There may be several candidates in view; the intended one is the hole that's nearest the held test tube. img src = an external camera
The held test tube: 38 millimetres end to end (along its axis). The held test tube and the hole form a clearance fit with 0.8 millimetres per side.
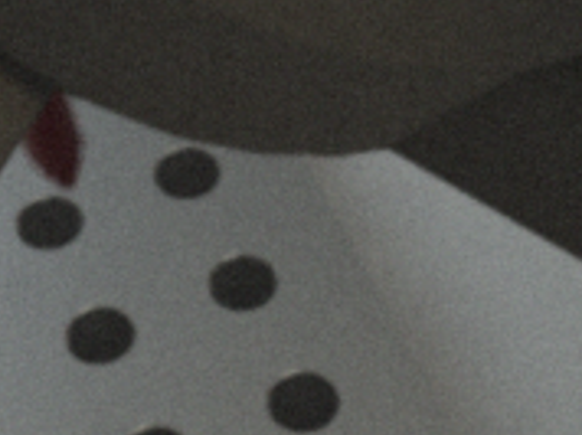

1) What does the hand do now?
Tilt the held test tube's back end 6 deg right and 6 deg toward the camera, pivoting on its tip. Then slide it straight in.
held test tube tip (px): (69, 187)
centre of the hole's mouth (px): (100, 334)
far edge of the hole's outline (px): (94, 306)
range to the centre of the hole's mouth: 33.2 cm
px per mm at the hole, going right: 7.2
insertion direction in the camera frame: [0.12, 0.62, 0.77]
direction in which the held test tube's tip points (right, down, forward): [0.23, 0.67, 0.71]
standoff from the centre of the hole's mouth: 34.0 mm
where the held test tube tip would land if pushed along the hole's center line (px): (99, 335)
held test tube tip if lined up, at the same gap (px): (70, 186)
